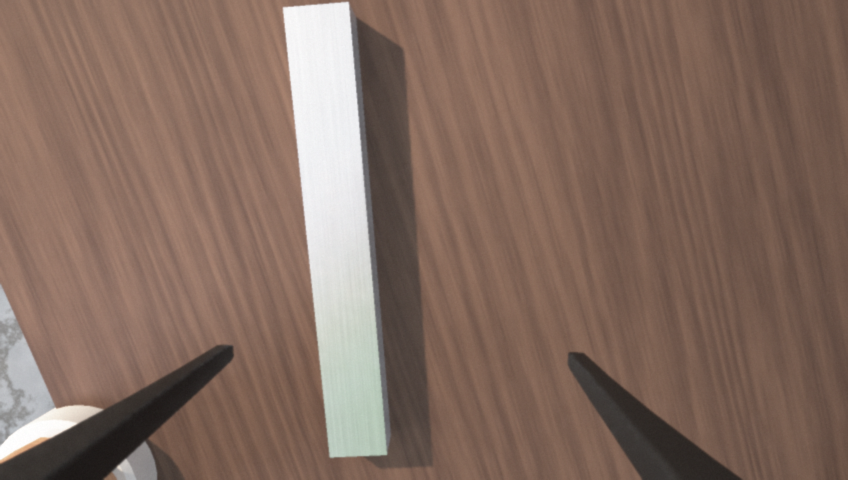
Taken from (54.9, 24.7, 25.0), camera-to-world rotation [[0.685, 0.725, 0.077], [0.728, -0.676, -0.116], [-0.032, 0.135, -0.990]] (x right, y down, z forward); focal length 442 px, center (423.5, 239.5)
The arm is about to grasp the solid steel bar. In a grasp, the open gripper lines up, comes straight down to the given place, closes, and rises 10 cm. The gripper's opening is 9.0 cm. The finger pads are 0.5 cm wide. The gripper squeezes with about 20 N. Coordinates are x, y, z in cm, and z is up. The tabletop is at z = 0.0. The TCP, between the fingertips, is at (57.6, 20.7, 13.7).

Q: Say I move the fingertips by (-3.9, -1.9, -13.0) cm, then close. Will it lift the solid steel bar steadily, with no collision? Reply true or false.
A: true

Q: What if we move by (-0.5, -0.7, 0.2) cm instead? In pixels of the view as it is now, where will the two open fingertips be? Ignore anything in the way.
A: (199, 358) and (539, 366)

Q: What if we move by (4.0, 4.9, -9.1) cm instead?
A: (452, 269) and (647, 272)
